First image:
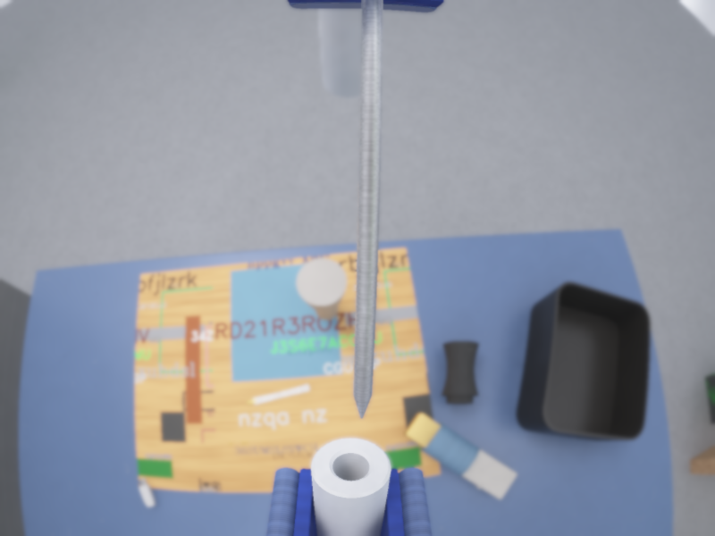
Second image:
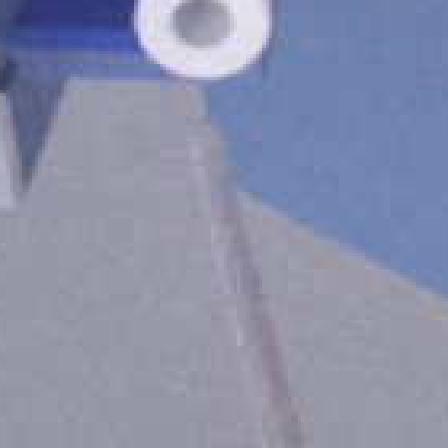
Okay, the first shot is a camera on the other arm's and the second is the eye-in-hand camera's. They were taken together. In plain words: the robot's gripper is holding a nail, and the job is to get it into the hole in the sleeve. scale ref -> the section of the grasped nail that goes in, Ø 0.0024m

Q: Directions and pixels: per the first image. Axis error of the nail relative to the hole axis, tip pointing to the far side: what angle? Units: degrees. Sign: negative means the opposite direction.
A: -10.2
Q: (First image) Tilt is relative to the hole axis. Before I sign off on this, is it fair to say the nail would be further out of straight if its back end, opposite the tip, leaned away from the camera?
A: Yes
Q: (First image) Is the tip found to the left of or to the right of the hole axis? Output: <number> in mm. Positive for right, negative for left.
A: 1
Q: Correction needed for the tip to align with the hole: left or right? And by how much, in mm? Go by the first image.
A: Left, 1 mm
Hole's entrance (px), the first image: [351, 464]
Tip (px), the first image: [361, 418]
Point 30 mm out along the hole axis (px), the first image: [356, 275]
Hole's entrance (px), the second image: [202, 26]
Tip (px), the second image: [198, 107]
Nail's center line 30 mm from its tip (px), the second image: [268, 385]
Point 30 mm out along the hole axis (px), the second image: [188, 271]
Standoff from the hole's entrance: 10 mm
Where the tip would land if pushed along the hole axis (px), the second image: [203, 37]
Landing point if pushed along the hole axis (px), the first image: [359, 464]
